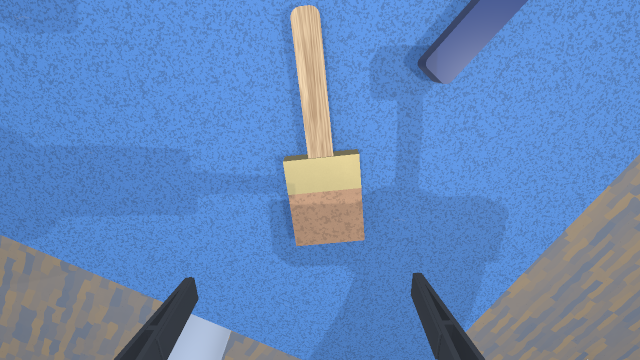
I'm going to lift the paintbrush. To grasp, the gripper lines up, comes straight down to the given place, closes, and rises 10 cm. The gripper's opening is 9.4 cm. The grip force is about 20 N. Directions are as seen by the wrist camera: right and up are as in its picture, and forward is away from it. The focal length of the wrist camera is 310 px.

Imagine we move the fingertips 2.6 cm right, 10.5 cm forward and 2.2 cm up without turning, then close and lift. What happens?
It's held firmly, and lifts cleanly.

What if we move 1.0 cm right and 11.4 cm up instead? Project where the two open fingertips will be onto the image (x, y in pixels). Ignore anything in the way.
[220, 29] and [435, 22]

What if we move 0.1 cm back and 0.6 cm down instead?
[196, 301] and [411, 297]
